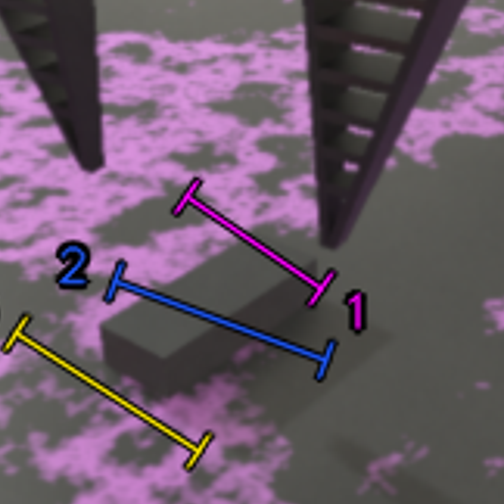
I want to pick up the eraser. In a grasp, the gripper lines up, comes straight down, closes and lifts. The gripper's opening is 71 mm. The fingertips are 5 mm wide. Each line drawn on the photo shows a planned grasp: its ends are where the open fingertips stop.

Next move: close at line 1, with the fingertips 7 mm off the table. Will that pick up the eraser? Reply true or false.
false
